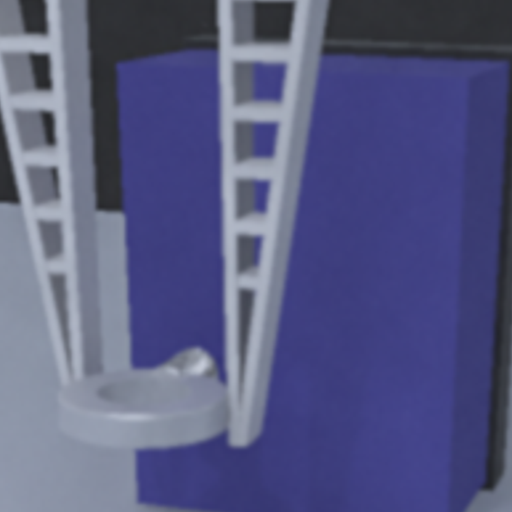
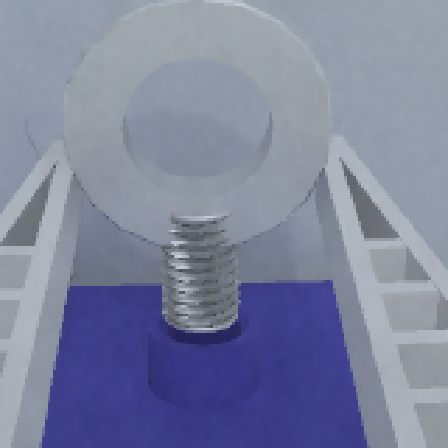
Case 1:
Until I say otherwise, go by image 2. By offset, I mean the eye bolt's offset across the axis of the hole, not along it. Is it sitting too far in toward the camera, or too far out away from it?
Too far in toward the camera

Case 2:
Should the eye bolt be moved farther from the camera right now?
Yes
